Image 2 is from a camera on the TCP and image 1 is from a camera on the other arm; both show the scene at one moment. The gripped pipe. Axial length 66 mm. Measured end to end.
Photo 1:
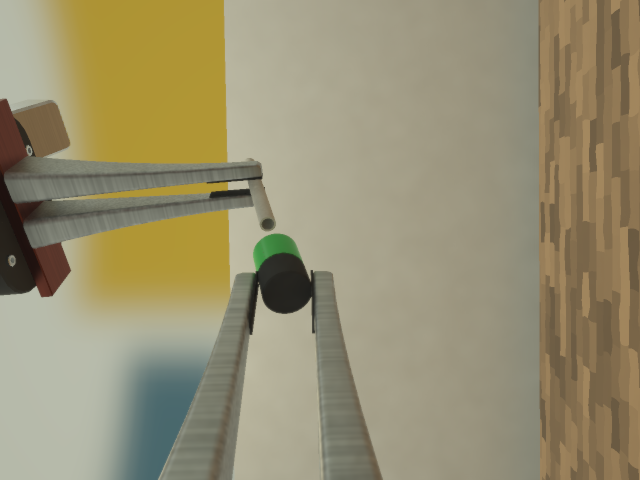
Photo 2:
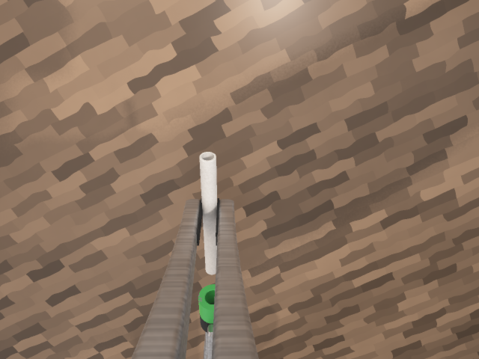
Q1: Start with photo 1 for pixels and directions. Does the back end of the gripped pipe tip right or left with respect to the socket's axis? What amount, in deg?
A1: 0°
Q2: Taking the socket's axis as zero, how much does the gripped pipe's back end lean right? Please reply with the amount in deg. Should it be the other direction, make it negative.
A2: 0
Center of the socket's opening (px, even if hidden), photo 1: (275, 253)
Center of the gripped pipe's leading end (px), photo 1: (267, 224)
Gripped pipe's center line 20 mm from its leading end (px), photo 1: (261, 202)
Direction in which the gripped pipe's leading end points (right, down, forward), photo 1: [0.22, 0.46, -0.86]
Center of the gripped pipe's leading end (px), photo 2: (212, 269)
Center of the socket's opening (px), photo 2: (213, 296)
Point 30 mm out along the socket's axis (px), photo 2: (211, 259)
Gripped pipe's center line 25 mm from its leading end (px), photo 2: (210, 233)
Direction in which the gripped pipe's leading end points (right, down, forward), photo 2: [-0.02, 0.76, 0.65]
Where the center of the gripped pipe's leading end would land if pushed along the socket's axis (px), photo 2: (213, 296)
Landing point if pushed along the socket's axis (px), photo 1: (277, 253)
